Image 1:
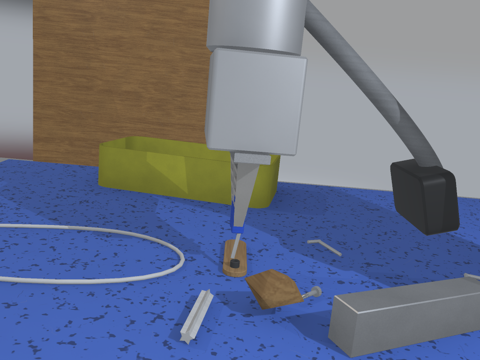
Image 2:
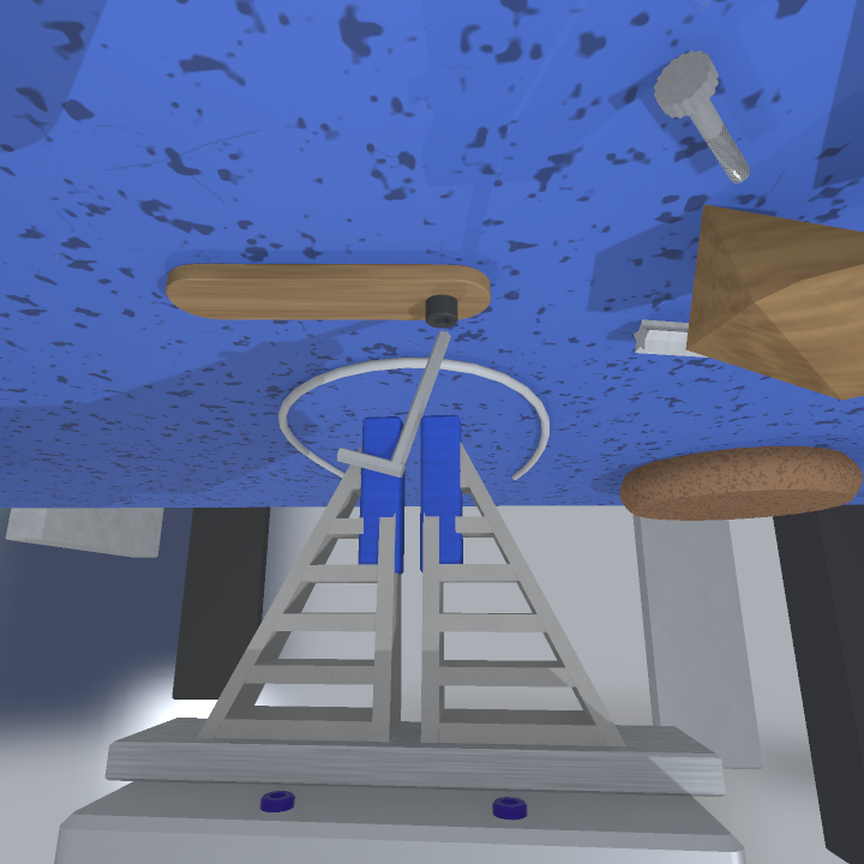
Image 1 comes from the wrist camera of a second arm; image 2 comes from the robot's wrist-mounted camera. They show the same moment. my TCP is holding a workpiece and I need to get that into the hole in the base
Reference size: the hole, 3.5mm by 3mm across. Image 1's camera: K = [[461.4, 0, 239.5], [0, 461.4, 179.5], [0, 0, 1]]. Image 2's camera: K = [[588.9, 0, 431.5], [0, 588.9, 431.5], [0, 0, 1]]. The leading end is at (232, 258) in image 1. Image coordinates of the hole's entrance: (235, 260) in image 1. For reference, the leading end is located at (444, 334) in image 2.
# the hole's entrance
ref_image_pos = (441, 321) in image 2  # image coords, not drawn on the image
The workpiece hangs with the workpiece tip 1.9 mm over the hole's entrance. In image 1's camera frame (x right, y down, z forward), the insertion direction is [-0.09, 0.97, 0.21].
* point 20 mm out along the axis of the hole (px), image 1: (237, 235)
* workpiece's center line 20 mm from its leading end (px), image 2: (417, 409)
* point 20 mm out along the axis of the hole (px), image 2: (442, 408)
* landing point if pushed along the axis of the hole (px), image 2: (444, 326)
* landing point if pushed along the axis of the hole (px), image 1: (232, 260)

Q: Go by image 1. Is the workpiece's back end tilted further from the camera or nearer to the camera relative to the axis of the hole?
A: further

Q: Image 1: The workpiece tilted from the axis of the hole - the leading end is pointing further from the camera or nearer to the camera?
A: nearer

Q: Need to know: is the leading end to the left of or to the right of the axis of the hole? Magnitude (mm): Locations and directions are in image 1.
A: 2 mm left

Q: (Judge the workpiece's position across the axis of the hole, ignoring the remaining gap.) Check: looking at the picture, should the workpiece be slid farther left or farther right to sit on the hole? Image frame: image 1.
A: Farther right

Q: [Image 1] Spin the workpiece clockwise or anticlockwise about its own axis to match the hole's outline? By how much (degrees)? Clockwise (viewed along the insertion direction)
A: Hard to tell from this view: probably between 39° clockwise and 5° anticlockwise. A closer look or another angle would help.

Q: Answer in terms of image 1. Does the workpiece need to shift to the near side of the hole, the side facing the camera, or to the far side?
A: far

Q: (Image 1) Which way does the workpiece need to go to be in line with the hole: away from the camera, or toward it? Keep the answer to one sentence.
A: It needs to go away from the camera.

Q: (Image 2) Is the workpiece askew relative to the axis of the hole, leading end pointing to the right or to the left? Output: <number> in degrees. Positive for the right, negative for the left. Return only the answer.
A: 17

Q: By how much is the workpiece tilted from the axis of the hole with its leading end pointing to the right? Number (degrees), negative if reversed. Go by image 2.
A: 17

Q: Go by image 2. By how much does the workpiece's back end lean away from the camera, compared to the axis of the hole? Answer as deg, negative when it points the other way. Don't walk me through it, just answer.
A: -11

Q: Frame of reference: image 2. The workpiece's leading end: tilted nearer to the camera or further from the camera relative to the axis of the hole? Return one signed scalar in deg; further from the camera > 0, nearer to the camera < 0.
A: 11
